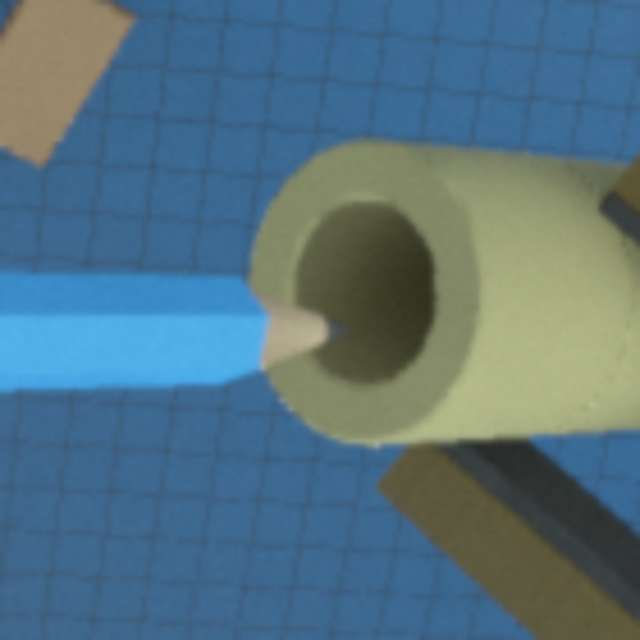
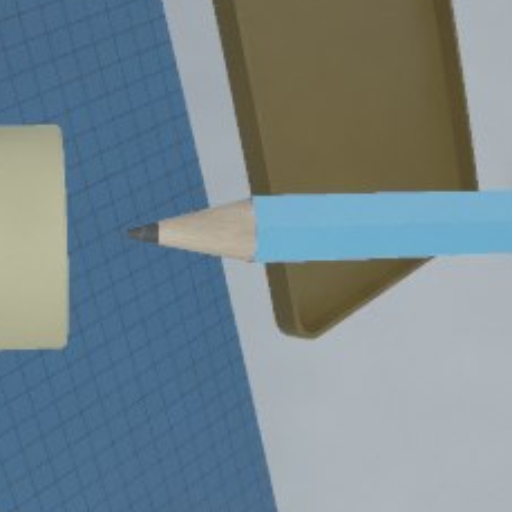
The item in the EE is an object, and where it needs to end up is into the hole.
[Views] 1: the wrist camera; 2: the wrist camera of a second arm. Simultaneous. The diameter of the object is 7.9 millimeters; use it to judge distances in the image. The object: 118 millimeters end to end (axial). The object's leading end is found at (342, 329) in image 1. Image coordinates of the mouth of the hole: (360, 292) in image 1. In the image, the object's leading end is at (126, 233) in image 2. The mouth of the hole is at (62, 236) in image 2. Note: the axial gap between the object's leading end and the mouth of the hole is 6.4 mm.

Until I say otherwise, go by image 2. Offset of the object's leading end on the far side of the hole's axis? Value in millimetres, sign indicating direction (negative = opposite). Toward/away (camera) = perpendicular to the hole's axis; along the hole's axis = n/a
-4.4
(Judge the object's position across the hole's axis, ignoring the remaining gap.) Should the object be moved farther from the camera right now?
Yes
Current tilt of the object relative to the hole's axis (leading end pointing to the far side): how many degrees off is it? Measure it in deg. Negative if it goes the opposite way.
0
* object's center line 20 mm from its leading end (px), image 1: (162, 330)
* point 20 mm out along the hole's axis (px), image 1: (189, 289)
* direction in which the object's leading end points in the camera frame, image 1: [0.77, 0.00, 0.63]
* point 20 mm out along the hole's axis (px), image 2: (247, 231)
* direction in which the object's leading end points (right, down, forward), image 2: [-0.99, 0.03, -0.12]
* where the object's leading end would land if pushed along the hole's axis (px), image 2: (64, 235)
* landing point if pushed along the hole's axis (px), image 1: (393, 329)
